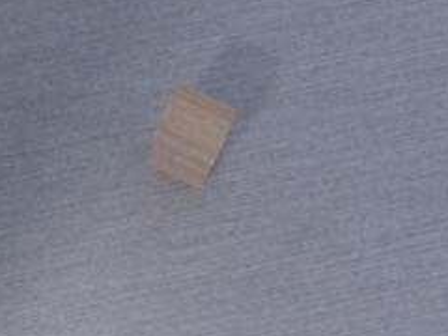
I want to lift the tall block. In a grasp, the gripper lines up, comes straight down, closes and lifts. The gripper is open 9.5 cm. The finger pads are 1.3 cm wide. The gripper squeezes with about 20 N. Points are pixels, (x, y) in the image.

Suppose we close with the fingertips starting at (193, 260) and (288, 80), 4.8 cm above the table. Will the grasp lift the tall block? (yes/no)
no
